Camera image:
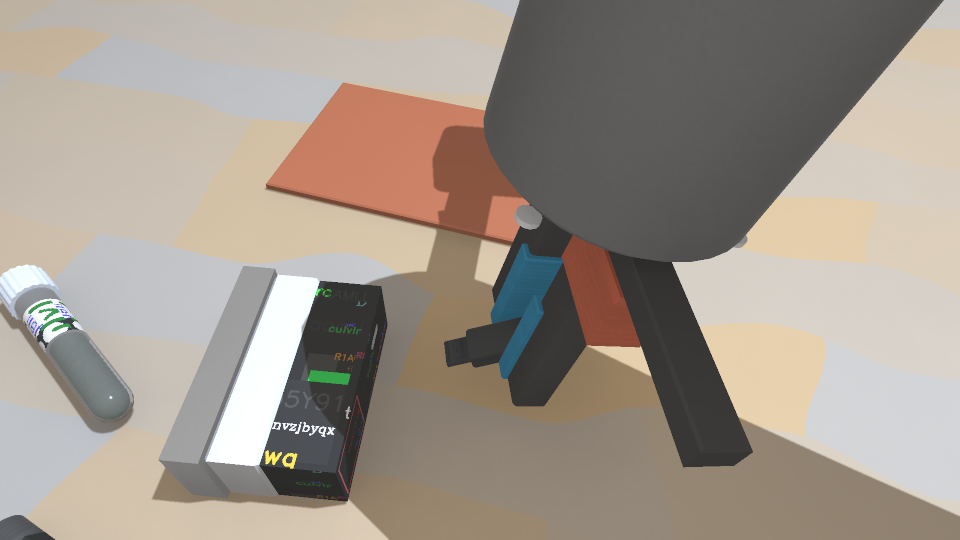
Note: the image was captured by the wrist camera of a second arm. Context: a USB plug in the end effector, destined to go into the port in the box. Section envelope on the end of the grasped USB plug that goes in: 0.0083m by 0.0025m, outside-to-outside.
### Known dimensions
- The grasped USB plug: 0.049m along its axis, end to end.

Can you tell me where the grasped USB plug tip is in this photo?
(445, 354)
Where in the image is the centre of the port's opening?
(374, 336)
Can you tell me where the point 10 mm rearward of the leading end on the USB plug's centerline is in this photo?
(479, 346)
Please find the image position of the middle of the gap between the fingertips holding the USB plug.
(515, 345)
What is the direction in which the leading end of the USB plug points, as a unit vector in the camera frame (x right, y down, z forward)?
[-0.97, 0.23, 0.08]
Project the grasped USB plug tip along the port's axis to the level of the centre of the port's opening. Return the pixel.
(372, 347)
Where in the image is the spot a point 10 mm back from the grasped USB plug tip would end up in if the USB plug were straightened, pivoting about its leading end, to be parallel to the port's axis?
(480, 357)
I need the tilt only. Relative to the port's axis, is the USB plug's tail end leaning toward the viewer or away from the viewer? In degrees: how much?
5 deg toward
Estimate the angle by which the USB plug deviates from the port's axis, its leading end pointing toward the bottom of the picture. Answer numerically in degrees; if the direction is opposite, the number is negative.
18
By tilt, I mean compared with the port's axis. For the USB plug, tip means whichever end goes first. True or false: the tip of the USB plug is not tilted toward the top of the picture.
True
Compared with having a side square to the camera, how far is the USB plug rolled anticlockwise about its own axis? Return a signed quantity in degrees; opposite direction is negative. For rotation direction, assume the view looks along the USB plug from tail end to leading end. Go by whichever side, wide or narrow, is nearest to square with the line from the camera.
-32
